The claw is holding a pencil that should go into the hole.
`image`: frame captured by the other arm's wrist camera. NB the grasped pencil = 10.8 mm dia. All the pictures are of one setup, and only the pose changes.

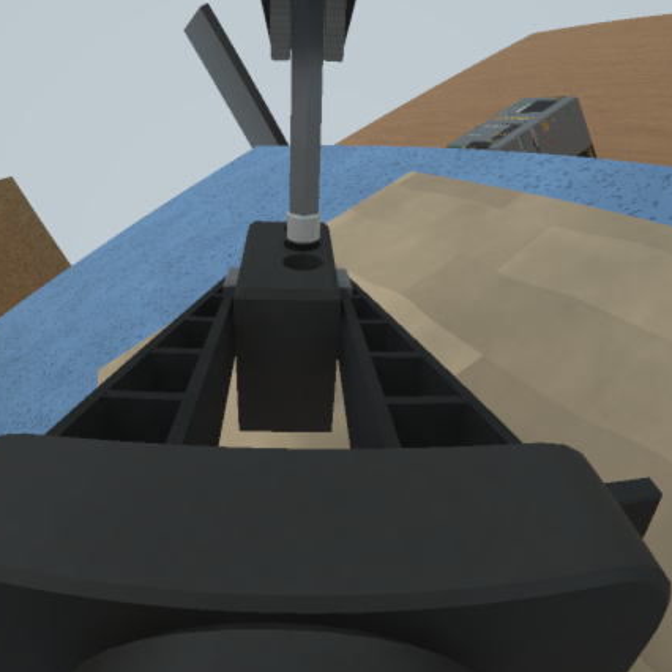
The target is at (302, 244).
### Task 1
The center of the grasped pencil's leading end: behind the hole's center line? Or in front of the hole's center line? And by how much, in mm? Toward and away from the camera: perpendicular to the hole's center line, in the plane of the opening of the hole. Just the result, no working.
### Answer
0.0 mm

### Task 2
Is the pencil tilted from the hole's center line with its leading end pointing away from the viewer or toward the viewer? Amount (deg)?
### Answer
0°

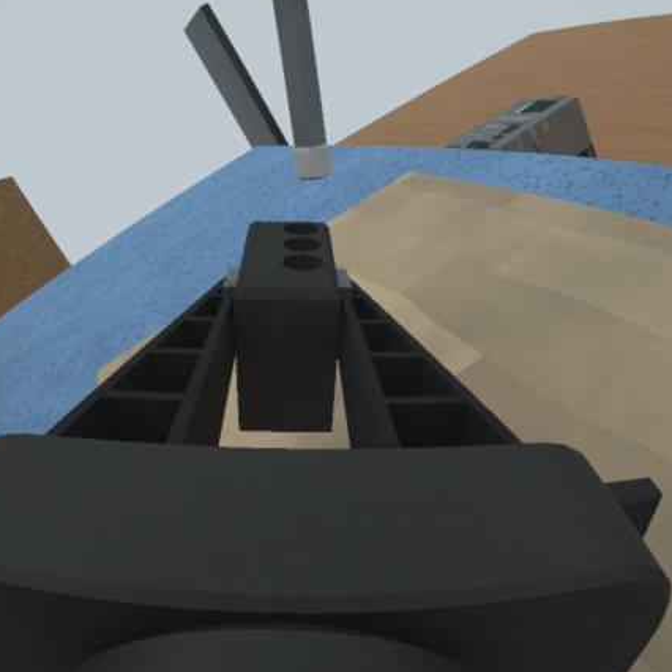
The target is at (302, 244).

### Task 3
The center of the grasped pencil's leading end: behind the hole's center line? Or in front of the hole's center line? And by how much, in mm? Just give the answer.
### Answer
10.4 mm in front

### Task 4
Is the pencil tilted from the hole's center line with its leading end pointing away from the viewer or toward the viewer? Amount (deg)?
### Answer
1° away

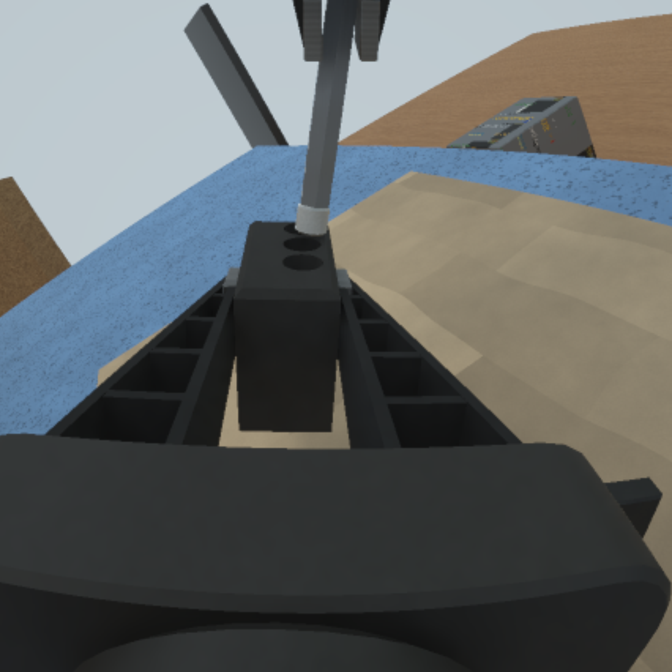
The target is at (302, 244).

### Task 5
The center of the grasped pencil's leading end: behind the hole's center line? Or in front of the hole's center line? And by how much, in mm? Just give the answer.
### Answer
5.4 mm behind

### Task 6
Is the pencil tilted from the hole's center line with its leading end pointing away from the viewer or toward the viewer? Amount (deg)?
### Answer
4° toward

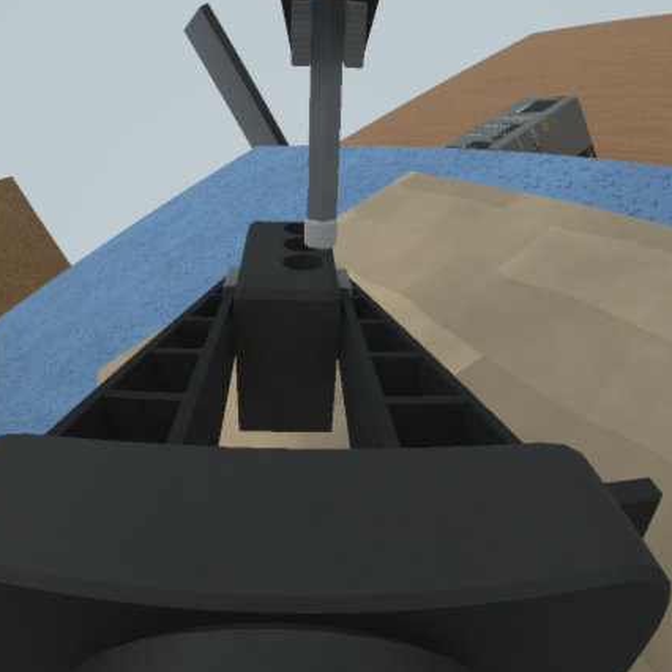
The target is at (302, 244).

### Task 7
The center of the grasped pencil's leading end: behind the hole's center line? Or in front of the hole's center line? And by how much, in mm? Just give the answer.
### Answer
0.6 mm in front

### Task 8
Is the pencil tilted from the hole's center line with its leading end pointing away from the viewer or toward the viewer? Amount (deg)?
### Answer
0°

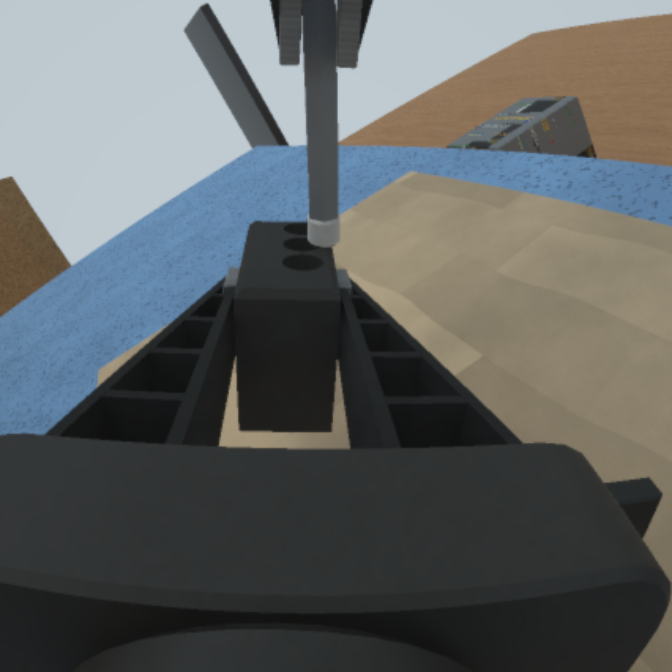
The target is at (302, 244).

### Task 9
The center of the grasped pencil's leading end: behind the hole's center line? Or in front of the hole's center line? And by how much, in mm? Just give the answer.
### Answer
1.4 mm behind

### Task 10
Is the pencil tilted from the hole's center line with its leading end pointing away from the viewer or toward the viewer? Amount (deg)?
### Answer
8° away

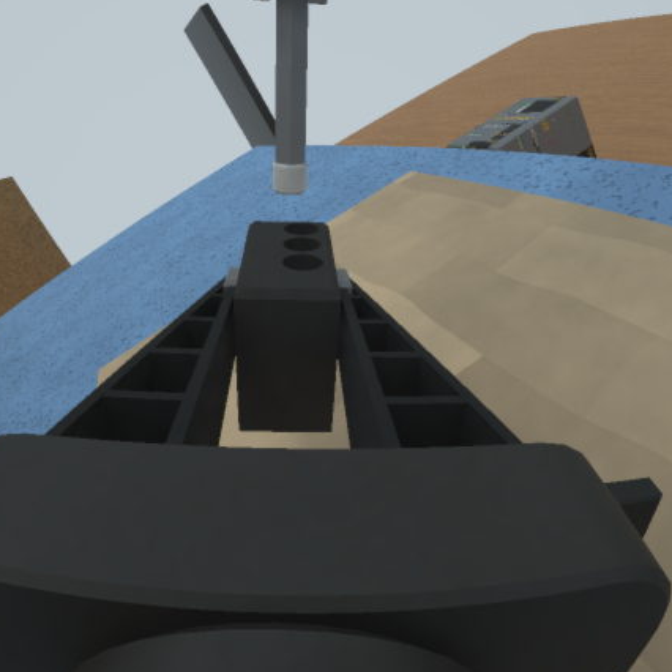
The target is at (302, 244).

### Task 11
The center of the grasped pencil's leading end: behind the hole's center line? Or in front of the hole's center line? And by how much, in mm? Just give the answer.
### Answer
0.1 mm behind

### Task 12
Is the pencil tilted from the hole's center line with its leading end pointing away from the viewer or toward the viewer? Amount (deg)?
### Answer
0°

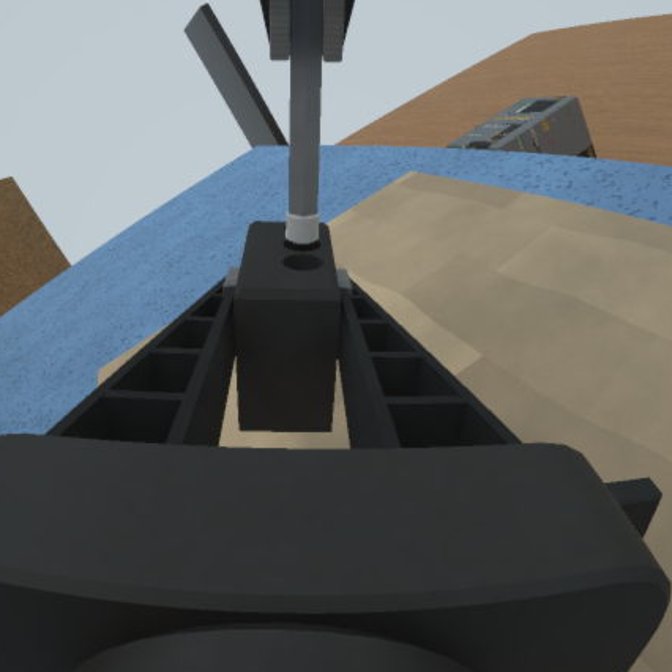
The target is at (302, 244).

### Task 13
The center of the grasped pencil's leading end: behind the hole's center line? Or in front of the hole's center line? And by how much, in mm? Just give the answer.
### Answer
0.0 mm

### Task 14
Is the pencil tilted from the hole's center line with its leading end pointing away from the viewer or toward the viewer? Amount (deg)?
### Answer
0°

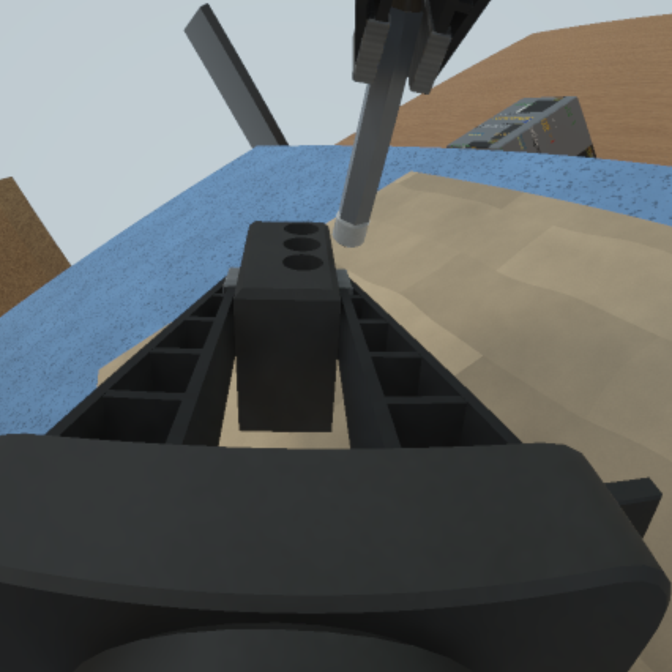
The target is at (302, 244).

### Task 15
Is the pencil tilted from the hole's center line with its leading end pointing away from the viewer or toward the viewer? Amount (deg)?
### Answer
18° away
